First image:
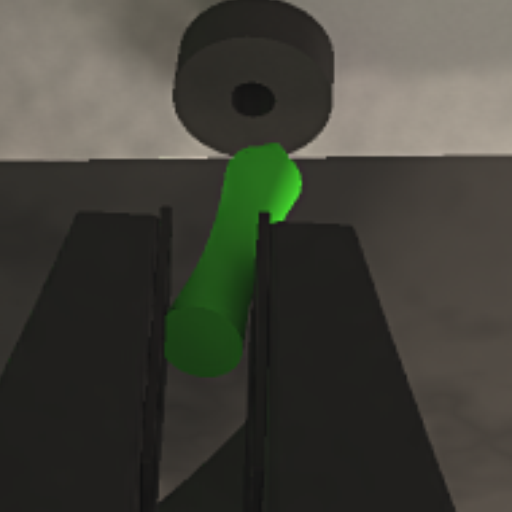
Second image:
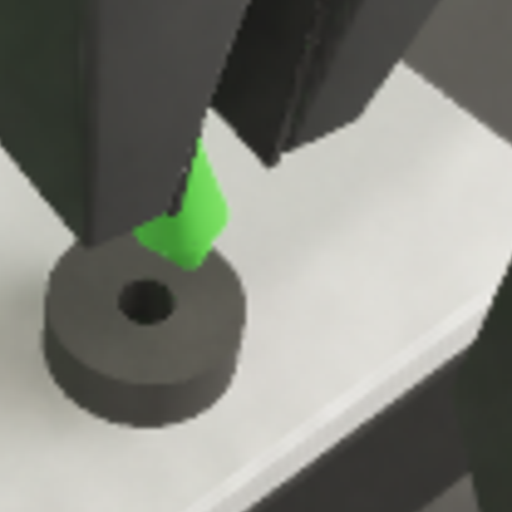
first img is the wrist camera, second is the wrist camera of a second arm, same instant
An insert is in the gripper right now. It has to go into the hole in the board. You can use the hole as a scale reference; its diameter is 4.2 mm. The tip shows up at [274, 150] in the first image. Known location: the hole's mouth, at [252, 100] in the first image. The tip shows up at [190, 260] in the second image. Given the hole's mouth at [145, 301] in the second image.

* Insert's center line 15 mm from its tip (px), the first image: [239, 239]
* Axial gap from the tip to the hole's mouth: 5.1 mm
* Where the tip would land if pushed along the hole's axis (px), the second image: [184, 300]
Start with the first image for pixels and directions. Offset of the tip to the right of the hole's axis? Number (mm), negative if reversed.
2.5
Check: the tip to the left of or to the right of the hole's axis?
Right
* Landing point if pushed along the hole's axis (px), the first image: [277, 114]
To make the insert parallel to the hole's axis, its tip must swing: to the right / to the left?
Left
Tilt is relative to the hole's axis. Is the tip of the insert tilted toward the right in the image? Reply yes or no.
yes
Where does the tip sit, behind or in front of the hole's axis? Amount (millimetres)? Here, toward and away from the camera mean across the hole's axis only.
1.5 mm behind
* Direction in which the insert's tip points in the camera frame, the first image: [0.27, -0.53, 0.80]
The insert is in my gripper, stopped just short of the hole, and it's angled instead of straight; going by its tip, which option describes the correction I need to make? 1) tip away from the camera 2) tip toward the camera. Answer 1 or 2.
2
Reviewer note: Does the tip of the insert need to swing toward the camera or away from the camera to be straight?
The tip needs to swing 10° toward the camera.
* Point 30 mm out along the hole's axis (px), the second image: [179, 40]
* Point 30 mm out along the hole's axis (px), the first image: [228, 338]
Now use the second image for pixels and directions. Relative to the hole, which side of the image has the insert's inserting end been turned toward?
Right
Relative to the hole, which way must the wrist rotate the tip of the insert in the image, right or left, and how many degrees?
Left, 14 degrees
